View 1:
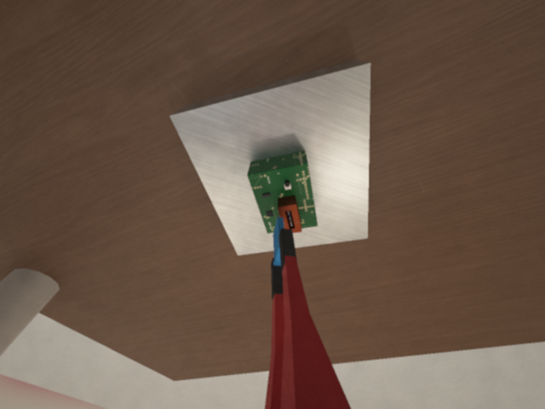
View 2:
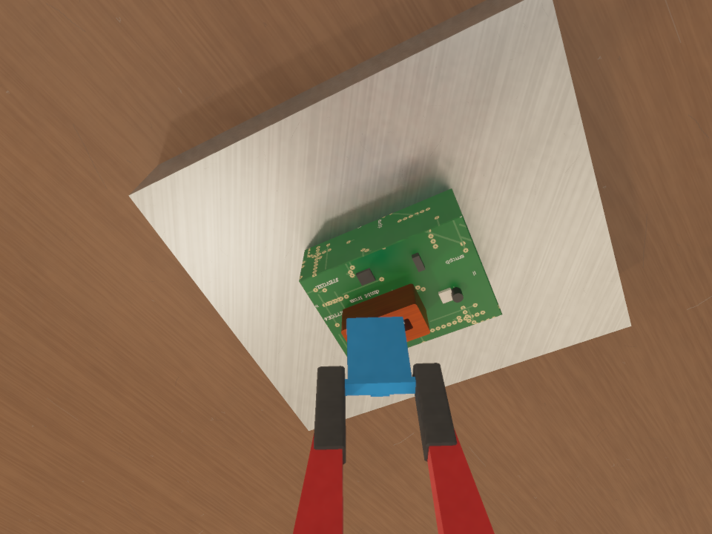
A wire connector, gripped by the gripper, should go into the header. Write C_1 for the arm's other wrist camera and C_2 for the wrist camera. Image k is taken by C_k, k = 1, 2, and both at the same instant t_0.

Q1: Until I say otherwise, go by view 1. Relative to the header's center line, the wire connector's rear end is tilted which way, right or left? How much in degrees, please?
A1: 4° right

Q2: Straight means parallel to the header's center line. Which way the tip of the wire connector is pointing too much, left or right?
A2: It points too much to the left.

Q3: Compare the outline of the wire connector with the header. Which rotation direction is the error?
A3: Clockwise

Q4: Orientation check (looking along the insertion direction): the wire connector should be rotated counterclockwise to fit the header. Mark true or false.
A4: True

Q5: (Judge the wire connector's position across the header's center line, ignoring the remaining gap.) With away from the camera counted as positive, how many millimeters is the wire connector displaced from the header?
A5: 1.9 mm
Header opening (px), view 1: (290, 220)
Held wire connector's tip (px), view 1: (278, 226)
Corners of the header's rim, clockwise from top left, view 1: (284, 211), (291, 210), (295, 228), (289, 229)
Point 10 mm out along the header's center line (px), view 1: (290, 228)
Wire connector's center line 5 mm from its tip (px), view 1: (278, 230)
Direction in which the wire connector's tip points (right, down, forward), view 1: [-0.02, -0.57, 0.82]
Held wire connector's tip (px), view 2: (374, 321)
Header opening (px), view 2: (385, 332)
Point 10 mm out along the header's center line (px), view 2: (386, 351)
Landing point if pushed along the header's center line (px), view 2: (374, 312)
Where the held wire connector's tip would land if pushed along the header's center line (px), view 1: (278, 221)
